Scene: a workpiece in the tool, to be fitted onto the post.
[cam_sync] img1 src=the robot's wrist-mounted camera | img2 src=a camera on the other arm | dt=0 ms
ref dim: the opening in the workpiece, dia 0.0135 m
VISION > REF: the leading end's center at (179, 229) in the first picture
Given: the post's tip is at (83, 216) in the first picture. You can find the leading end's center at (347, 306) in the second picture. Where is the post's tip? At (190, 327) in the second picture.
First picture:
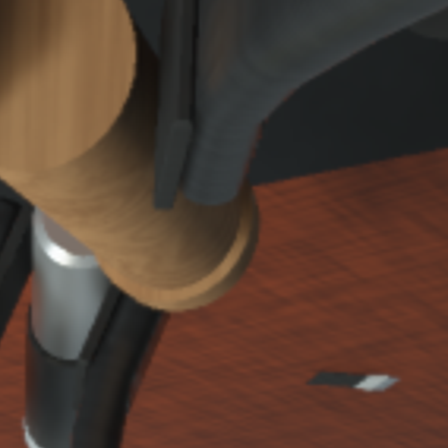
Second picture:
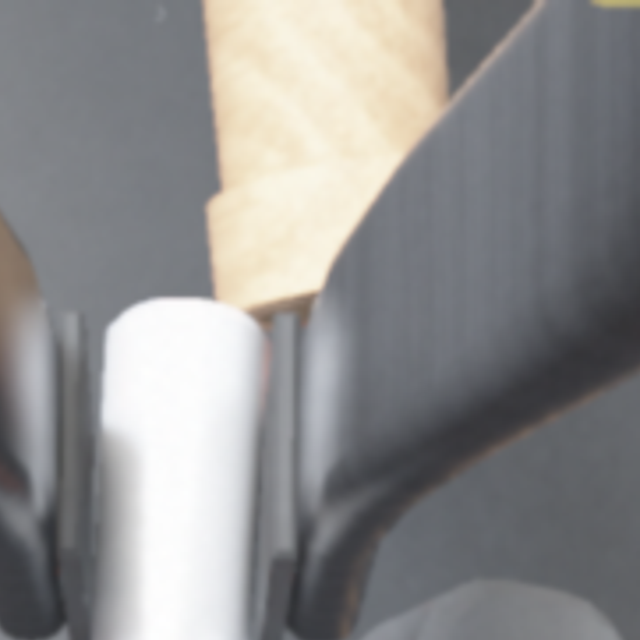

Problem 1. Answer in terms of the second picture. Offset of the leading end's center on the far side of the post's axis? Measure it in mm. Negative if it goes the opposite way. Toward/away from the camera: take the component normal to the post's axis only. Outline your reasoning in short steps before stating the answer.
The second picture: leading end at (347, 306), post at (190, 327)
The first picture: leading end at (179, 229), post at (83, 216)
Let g be the gap along the axis, d the offset away from the second picture's camera, and s the offset to the right in the second picture
s ≈ 11.9 mm
In the second picture it looks 2.2 mm out along the axis: 0.94 g - 0.34 d + 0.01 s = 2.2
In the first picture it looks -0.4 mm out along the axis: 0.33 g + 0.9 d - 0.29 s = -0.4
Solving: g = 3.0 mm, d = 2.3 mm
So: 2.3
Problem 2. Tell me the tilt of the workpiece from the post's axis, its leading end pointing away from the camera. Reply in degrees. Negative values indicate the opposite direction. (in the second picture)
14
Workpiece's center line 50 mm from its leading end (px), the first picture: (90, 128)
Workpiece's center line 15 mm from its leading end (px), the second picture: (328, 80)
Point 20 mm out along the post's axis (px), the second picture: (208, 43)
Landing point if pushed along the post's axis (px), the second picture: (344, 347)
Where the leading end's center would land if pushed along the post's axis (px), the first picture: (177, 237)
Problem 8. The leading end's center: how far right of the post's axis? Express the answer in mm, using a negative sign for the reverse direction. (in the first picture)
12.1
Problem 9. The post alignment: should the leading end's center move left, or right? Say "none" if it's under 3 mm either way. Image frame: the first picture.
Left
